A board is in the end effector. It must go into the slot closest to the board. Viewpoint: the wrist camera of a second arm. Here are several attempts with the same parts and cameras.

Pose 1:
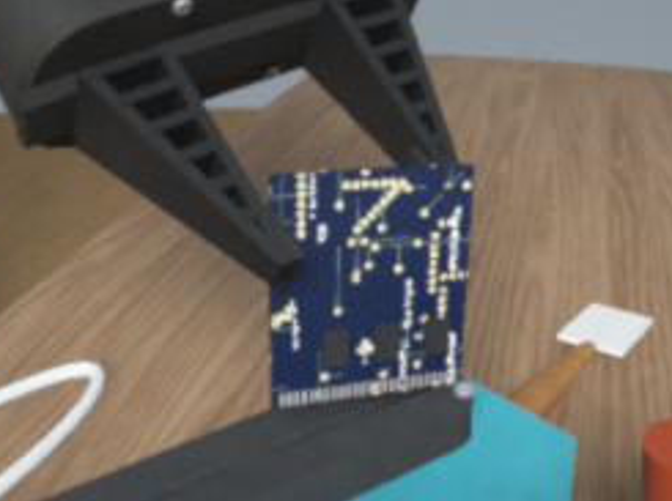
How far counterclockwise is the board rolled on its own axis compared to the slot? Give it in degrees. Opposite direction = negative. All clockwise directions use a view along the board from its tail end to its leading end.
-17.1
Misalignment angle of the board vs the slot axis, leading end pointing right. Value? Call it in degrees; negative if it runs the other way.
-2.5
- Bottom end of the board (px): (368, 394)

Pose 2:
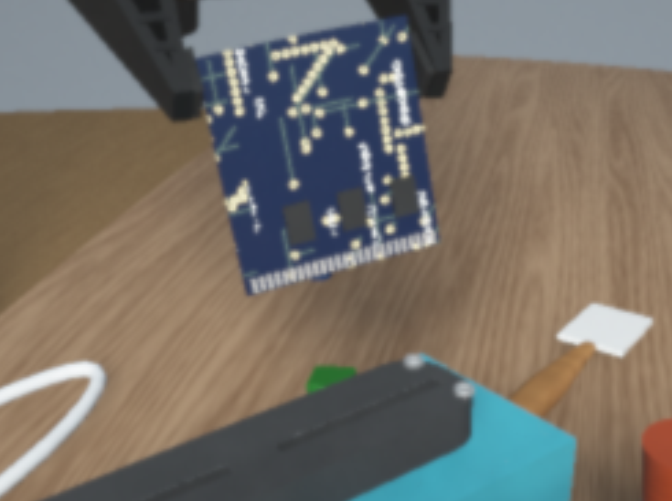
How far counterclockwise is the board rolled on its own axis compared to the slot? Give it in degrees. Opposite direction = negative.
-17.8
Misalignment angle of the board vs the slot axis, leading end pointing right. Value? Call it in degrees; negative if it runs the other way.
8.8
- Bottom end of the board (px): (345, 268)

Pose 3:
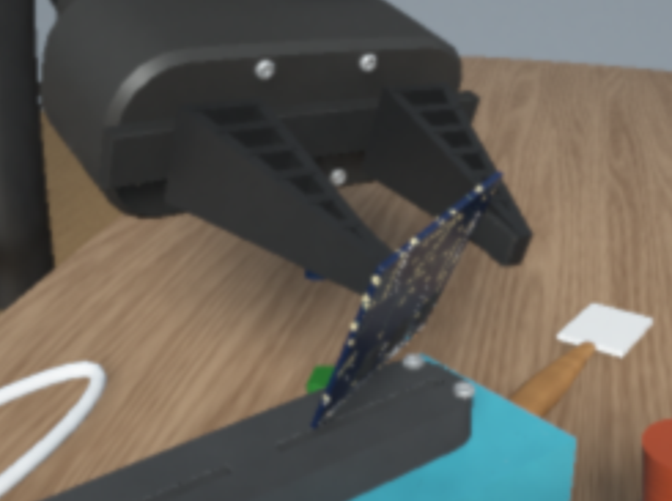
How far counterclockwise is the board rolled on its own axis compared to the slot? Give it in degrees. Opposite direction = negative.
19.0
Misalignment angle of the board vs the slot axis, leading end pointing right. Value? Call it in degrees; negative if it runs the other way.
-16.8
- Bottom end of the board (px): (370, 373)

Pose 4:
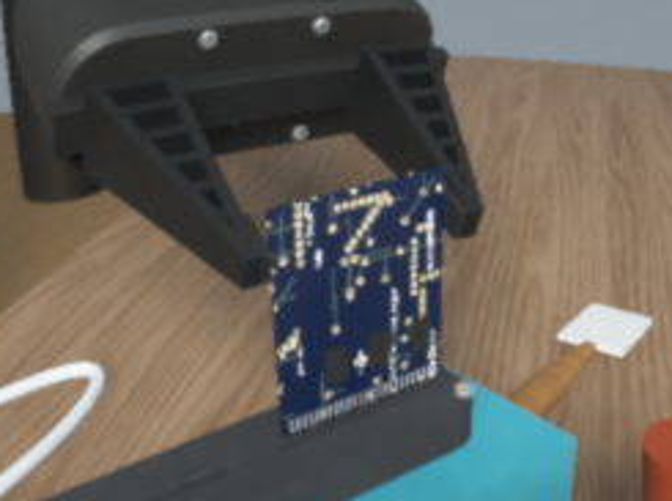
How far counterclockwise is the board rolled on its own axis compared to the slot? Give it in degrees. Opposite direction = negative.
0.0
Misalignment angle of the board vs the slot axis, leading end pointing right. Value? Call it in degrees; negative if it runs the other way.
-0.1
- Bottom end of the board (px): (364, 402)

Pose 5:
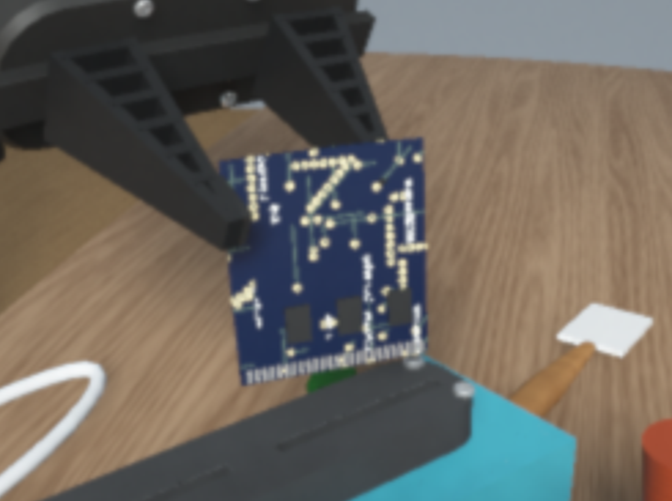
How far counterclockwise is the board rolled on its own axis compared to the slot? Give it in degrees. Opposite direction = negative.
-19.2
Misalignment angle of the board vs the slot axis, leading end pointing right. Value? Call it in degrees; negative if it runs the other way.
1.5
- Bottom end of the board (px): (336, 367)
